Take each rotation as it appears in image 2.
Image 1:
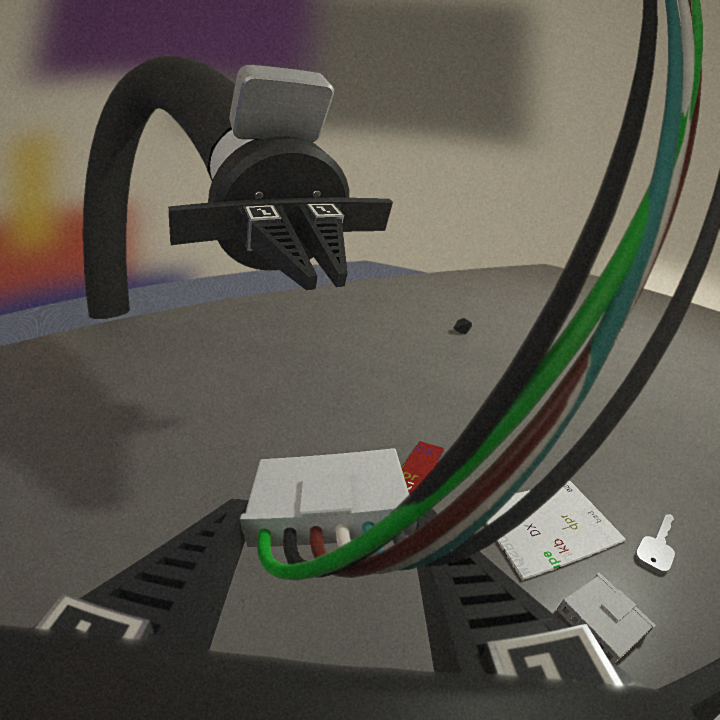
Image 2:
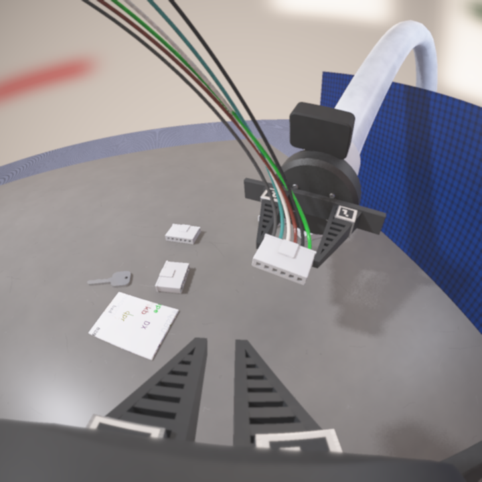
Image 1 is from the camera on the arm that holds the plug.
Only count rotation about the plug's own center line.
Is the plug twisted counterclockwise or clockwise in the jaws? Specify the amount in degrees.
Clockwise, 7°
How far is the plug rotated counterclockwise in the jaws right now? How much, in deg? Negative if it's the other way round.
-7
